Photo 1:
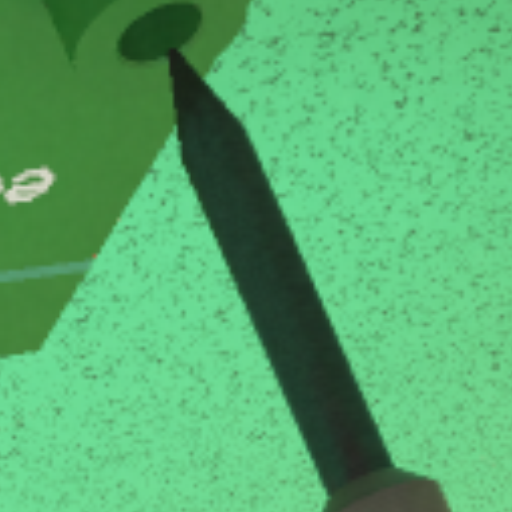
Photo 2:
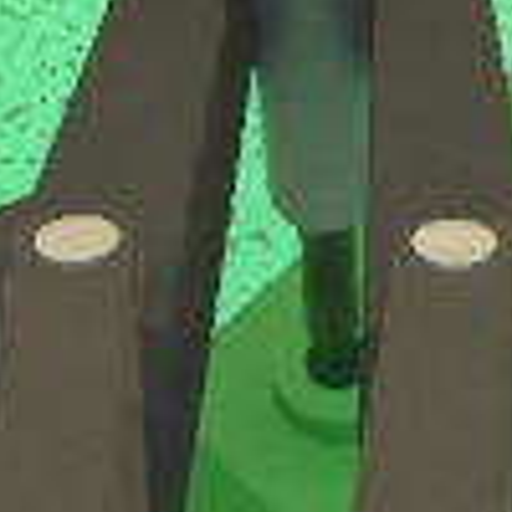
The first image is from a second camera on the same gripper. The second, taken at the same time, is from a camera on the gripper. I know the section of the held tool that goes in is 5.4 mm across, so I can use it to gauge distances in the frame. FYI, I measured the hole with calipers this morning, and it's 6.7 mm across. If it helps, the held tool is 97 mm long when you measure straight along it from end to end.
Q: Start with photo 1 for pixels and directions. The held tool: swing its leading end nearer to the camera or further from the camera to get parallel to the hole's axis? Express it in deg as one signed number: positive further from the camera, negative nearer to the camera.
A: -1

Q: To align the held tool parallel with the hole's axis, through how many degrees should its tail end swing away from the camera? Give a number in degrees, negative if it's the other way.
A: 1
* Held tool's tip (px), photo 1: (172, 51)
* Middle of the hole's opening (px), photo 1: (161, 36)
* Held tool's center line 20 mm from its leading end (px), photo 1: (277, 289)
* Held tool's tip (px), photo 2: (333, 356)
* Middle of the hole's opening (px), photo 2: (337, 359)
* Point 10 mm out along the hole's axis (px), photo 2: (335, 317)
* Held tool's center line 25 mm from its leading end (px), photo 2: (327, 248)
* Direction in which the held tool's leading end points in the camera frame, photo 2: [-0.02, 0.58, 0.82]
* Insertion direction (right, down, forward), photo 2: [-0.02, 0.58, 0.81]
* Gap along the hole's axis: 1.7 mm
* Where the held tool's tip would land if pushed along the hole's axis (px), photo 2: (334, 363)
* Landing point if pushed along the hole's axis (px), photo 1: (163, 30)

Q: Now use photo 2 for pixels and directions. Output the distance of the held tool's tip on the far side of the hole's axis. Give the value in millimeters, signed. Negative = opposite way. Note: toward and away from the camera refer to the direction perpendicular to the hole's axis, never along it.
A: -0.5
